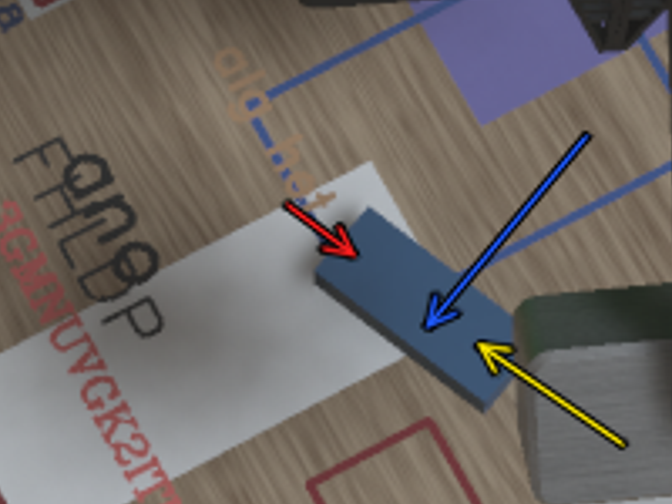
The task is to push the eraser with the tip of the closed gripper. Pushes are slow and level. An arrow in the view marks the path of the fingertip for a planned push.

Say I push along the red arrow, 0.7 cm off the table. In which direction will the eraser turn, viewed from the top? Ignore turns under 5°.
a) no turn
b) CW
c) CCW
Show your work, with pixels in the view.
The push goes from (287, 205) to (352, 254).
In the view, it goes mostly right.
The center of mass is at (426, 310).
The push's line passes through the center of mass.
Pushing right, through the center of mass, slides it with almost no turn.
Answer: a
